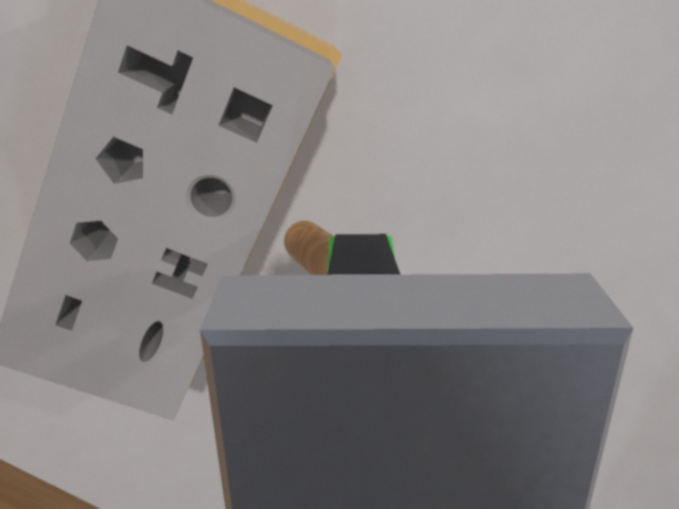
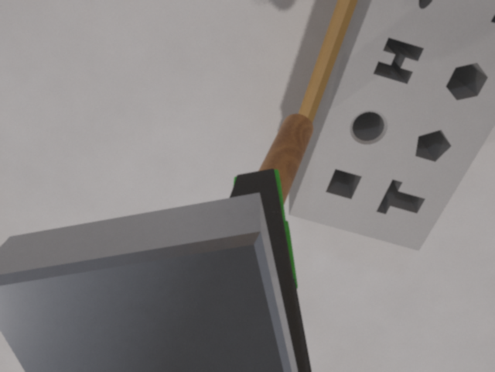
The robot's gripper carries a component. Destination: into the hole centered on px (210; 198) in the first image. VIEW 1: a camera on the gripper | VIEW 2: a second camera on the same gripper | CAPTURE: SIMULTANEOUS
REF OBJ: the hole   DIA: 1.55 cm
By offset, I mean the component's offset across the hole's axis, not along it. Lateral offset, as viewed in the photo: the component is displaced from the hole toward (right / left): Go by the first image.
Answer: Right
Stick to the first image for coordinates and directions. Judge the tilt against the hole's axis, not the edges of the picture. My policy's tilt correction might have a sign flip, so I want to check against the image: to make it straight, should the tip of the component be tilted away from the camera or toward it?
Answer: The tip should be tilted toward the camera.
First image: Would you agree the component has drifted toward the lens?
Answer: No
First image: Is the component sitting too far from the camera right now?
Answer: Yes
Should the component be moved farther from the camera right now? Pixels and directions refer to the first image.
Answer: No
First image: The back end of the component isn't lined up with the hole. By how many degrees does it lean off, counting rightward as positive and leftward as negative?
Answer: +13.6°
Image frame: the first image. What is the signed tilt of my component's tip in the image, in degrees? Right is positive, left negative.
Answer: -13.6°
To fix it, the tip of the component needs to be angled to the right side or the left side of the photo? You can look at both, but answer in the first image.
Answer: It needs to be angled to the right side.
